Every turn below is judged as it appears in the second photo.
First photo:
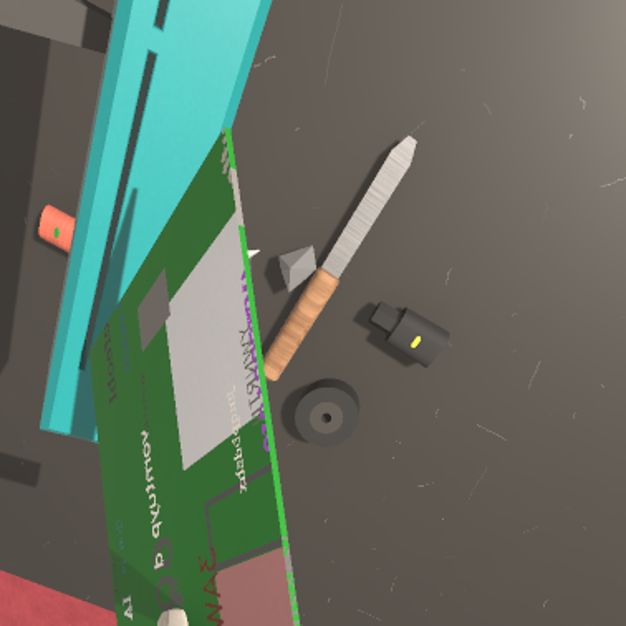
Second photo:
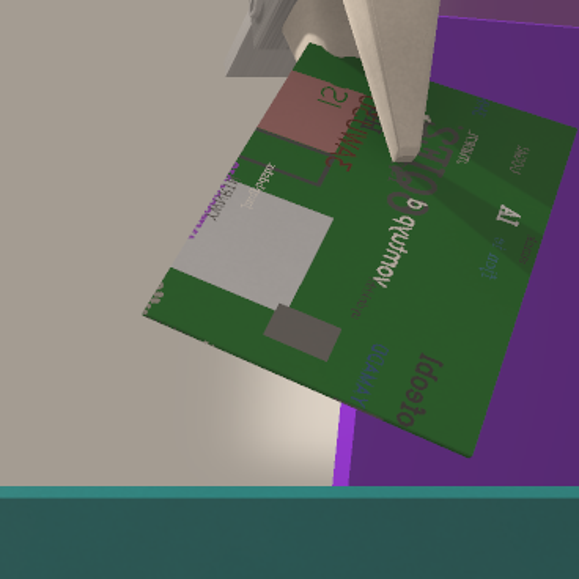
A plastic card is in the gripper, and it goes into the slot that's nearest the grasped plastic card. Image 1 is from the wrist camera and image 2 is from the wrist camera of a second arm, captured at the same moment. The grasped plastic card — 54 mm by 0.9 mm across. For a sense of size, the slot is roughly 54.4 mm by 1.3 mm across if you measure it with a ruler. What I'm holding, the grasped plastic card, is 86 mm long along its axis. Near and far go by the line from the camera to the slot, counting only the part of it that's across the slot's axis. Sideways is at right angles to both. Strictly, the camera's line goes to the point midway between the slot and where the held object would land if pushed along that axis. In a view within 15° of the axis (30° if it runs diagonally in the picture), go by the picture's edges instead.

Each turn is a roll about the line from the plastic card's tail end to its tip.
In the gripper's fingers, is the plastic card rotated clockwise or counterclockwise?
counterclockwise
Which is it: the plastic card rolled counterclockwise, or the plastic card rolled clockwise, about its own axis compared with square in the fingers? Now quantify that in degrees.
8.6° counterclockwise
